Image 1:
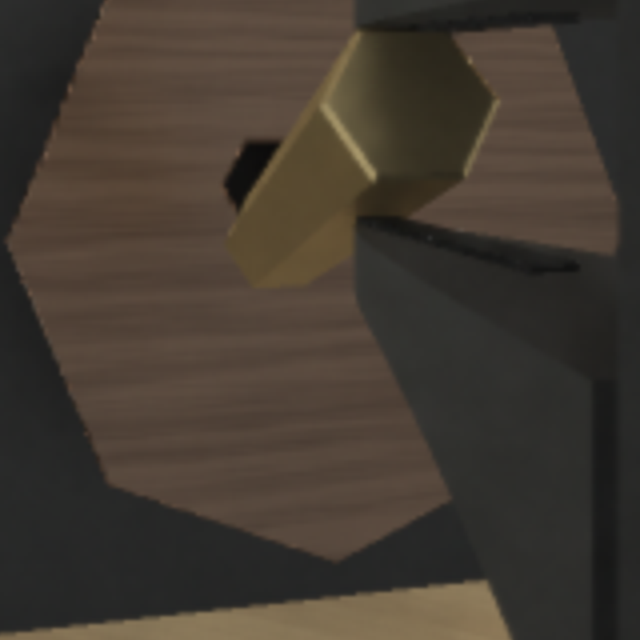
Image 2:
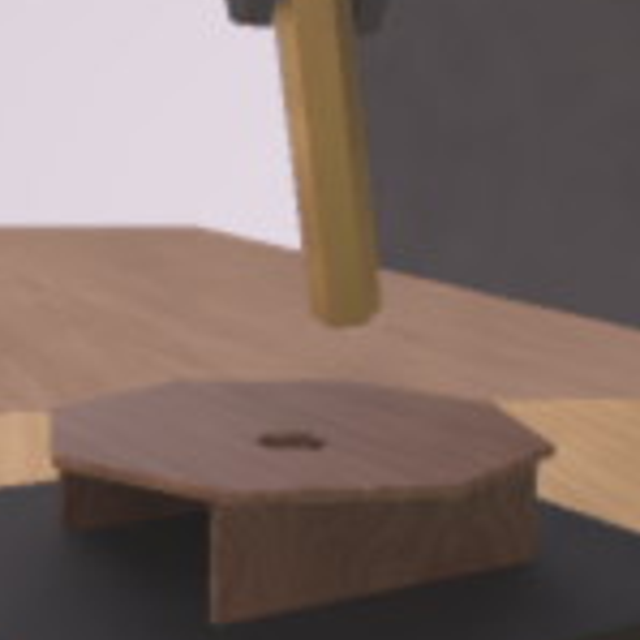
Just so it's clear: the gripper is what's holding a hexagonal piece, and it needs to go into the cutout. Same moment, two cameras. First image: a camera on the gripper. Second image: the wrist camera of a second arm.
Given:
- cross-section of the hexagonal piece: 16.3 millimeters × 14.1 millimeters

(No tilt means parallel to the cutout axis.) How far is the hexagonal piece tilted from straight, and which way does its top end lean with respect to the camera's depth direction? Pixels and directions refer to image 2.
19 degrees, top end toward the camera
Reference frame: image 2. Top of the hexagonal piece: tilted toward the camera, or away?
Toward
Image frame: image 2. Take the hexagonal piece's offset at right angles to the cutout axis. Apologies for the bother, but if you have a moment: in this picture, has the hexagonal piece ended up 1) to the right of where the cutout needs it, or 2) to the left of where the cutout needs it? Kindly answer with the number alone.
1
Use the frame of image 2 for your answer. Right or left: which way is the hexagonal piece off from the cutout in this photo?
It's off to the right.
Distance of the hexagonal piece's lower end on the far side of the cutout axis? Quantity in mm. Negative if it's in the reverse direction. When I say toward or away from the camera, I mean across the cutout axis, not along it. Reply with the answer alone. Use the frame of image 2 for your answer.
-5.9
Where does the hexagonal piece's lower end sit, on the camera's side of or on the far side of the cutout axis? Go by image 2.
Camera's side
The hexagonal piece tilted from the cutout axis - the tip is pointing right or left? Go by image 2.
Right
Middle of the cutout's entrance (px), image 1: (271, 184)
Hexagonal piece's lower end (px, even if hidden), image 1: (274, 242)
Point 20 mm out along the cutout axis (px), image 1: (312, 195)
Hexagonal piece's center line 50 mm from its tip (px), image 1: (339, 175)
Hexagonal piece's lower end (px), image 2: (346, 314)
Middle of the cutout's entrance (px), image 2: (293, 440)
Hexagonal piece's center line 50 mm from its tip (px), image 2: (322, 103)
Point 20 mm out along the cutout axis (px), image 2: (295, 356)
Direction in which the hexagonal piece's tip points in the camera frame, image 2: [0.07, 0.87, 0.48]
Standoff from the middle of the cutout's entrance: 31.1 mm
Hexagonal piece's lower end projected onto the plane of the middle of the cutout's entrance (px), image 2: (341, 447)
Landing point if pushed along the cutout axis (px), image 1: (214, 218)
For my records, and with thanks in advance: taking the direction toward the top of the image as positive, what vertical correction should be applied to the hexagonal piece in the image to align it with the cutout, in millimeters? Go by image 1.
+9.3 mm
